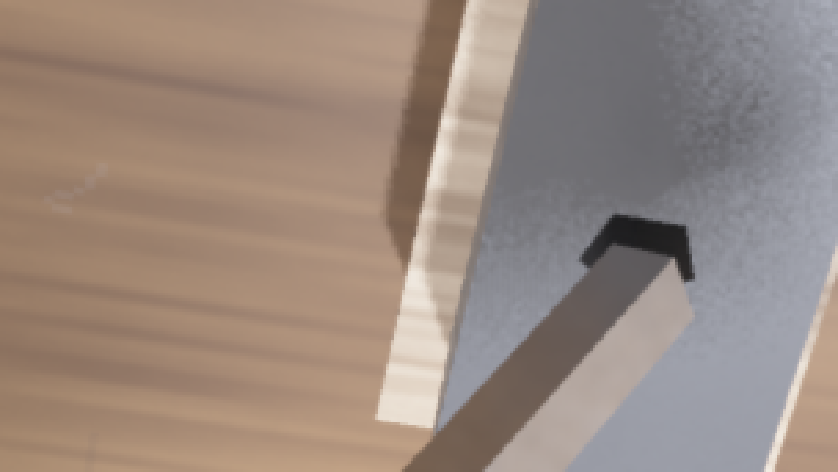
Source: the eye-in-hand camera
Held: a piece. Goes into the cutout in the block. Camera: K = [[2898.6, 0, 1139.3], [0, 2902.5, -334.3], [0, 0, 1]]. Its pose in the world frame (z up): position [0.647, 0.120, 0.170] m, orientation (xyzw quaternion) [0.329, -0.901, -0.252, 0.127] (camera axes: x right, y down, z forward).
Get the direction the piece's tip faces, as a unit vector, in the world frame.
[-0.41, -0.10, -0.91]
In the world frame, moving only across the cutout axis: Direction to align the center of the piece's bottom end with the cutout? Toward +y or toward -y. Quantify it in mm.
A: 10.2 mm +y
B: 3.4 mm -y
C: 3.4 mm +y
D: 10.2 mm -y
C
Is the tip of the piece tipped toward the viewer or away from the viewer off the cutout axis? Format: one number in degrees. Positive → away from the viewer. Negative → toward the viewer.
8
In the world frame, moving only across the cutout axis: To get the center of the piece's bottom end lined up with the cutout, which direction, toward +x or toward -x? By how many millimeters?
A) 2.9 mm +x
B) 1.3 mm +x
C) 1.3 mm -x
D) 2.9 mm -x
C
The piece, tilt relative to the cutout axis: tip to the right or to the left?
Right
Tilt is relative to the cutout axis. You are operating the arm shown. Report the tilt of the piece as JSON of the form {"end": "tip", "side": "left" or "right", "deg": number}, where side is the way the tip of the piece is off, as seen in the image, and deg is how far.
{"end": "tip", "side": "right", "deg": 24}
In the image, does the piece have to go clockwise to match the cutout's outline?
Yes.
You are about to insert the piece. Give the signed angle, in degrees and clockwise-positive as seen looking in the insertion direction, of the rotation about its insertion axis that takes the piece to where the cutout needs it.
+16°
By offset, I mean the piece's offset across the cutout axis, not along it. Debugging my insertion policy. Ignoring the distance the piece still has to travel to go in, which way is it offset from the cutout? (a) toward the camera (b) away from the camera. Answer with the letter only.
a
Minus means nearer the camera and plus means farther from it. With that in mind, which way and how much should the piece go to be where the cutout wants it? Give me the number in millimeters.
+3.6 mm
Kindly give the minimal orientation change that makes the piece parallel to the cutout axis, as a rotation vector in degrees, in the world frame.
[6, -24, 0]
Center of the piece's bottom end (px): (647, 287)
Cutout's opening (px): (640, 255)
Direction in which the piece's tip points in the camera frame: [0.32, -0.34, 0.89]
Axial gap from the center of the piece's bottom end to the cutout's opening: 6.3 mm
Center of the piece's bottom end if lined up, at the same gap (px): (632, 328)
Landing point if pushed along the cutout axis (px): (655, 215)
